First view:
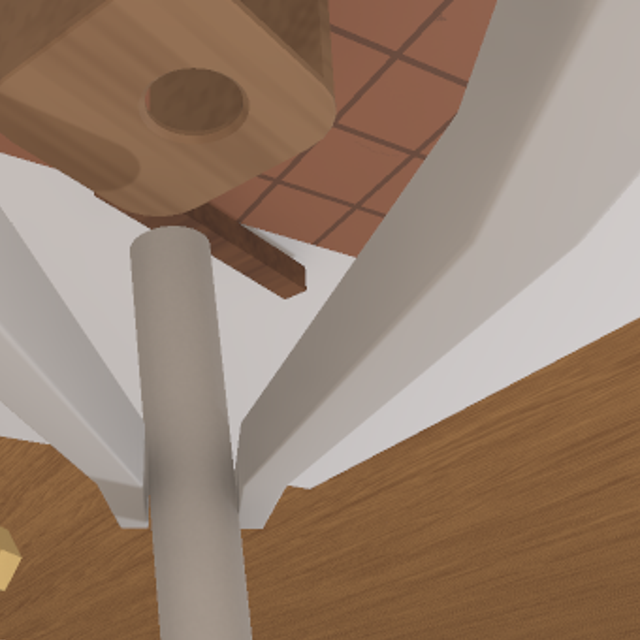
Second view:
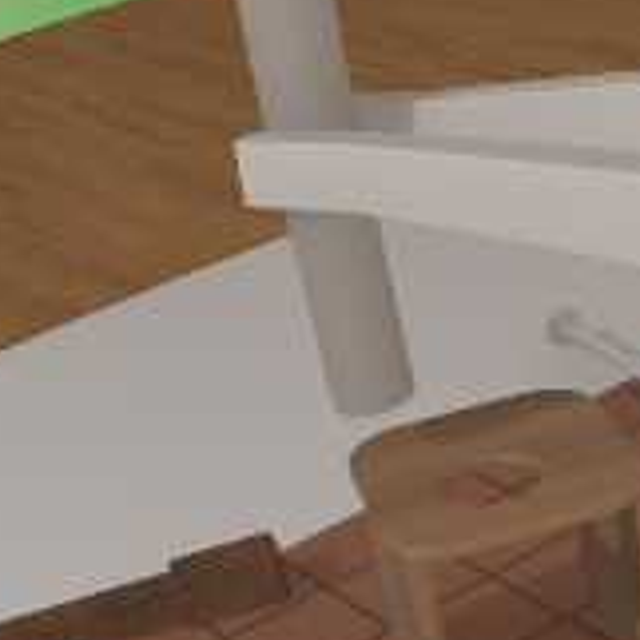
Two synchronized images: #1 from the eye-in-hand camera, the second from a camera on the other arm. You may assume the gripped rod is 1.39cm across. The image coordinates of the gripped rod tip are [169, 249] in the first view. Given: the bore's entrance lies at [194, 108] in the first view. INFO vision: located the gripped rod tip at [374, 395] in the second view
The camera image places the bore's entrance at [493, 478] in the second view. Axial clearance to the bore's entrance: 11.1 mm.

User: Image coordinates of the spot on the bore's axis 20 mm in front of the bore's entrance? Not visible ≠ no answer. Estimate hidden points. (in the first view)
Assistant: [195, 219]

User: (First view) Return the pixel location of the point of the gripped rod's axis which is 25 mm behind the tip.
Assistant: [182, 381]

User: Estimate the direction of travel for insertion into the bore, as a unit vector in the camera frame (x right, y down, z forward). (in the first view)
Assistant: [-0.02, -0.95, 0.31]

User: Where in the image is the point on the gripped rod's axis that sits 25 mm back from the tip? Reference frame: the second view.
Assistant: [341, 257]

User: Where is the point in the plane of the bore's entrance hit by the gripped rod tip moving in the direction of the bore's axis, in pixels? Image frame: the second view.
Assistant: [385, 455]

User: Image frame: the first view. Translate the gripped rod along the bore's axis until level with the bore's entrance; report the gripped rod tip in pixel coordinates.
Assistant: [169, 194]

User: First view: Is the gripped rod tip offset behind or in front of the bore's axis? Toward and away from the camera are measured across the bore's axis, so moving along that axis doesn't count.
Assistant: behind

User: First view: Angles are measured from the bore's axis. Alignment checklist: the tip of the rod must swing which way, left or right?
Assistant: right

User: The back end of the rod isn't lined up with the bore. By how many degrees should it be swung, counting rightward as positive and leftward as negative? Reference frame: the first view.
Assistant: -4°

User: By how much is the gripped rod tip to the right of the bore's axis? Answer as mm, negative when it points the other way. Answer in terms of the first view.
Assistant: -4
